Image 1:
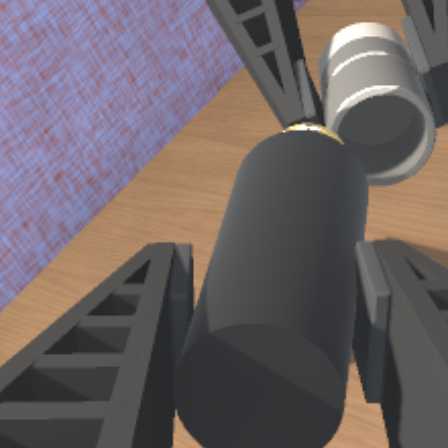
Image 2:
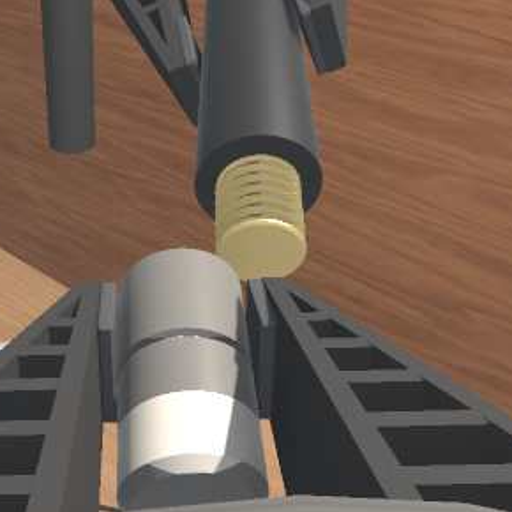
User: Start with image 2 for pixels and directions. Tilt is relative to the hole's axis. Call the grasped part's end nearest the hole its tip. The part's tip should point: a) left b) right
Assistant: b
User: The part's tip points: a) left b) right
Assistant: a
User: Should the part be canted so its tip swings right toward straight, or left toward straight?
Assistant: Right
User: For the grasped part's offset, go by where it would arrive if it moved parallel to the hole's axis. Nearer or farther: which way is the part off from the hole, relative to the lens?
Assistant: Nearer
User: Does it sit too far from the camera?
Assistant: No.
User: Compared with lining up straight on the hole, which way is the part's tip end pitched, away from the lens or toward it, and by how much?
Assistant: Away from the lens, 6°
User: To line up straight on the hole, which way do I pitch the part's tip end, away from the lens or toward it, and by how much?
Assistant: Toward the lens, 6°
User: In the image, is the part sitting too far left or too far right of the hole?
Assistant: Right
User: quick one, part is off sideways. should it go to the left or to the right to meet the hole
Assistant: to the left
